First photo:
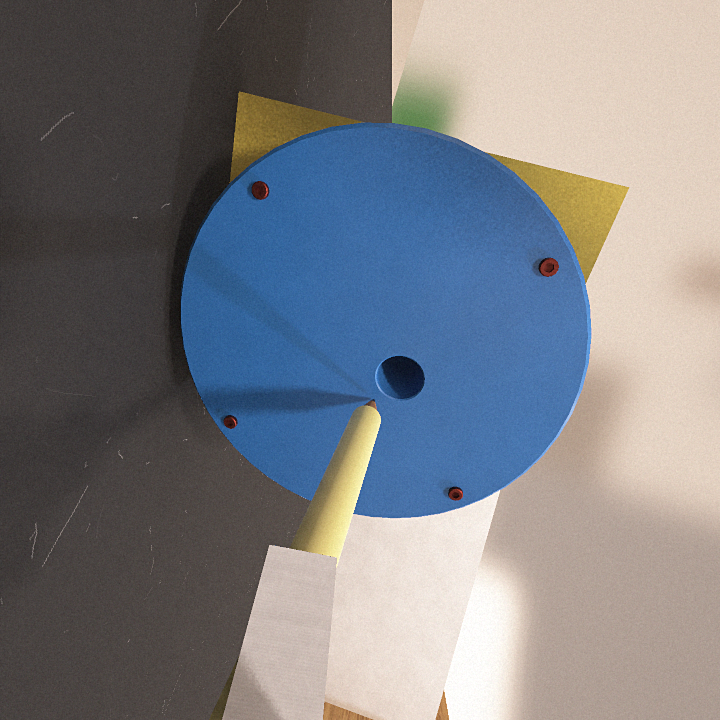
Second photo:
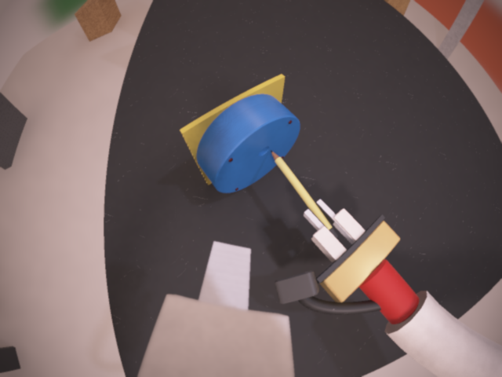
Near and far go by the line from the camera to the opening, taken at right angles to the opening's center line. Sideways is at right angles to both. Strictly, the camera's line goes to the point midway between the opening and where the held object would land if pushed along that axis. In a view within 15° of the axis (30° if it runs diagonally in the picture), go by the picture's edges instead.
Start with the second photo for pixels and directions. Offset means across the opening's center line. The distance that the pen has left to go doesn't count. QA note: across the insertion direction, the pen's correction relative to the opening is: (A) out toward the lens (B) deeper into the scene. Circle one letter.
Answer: A
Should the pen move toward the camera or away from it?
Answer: toward
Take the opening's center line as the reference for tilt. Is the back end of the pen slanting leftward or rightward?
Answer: It slants leftward.
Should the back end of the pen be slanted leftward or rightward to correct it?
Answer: It should be slanted rightward.
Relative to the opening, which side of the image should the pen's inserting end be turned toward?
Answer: Left
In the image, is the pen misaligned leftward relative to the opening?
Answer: No
